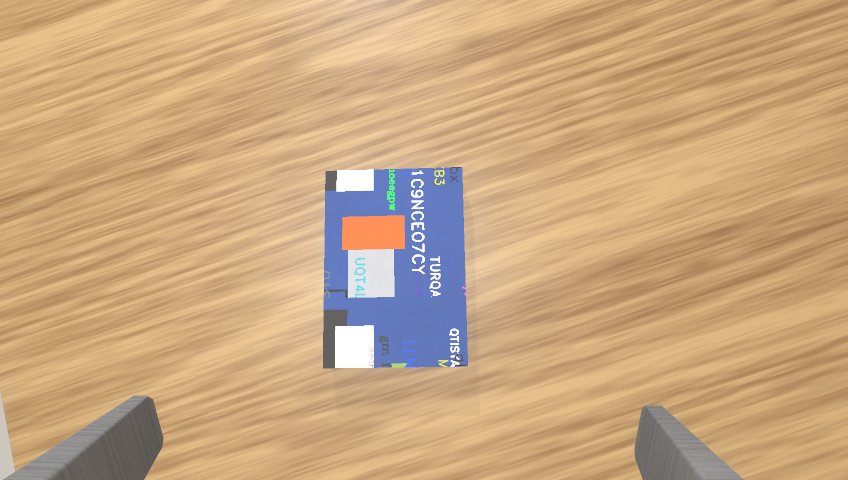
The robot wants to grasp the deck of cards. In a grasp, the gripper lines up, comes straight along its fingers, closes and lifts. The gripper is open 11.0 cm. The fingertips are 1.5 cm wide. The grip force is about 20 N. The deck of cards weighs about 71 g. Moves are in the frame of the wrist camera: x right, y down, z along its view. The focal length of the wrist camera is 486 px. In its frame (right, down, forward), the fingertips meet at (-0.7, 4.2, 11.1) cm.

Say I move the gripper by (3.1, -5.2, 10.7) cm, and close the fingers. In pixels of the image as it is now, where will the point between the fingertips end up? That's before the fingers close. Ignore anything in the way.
(477, 218)

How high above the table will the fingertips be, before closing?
0.9 cm

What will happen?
A finger hits the deck of cards on the way in.
